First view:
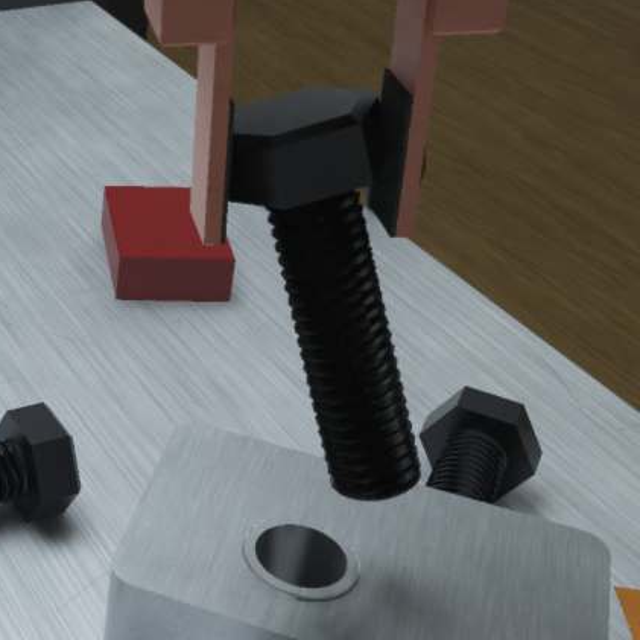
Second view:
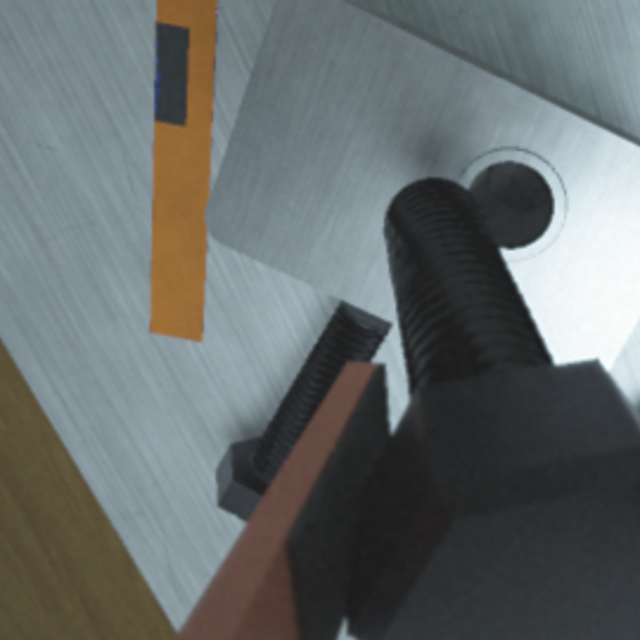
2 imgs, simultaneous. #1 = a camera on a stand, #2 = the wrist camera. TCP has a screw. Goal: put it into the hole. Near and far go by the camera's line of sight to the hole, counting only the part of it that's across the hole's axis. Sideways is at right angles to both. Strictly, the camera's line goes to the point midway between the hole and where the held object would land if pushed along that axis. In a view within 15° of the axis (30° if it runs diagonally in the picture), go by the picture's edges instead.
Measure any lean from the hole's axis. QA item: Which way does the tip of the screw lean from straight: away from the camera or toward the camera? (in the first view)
The tip leans 5° toward the camera.

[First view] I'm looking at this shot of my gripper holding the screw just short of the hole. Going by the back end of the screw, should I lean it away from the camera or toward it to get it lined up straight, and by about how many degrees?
Toward the camera, 5°

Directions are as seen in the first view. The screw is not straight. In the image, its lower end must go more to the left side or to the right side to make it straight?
left

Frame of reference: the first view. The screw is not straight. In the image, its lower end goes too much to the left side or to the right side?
right

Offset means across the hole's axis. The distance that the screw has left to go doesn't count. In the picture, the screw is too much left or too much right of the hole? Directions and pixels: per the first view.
Too much right
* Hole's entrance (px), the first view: [300, 555]
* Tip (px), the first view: [376, 479]
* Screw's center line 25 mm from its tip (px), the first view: [353, 379]
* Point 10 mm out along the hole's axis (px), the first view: [307, 522]
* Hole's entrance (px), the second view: [509, 206]
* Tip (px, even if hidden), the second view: [433, 222]
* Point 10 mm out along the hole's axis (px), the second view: [506, 214]
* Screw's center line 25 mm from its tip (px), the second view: [451, 280]
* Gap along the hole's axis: 0.0232 m
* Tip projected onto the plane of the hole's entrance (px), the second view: [452, 202]
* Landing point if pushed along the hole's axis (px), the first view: [359, 557]
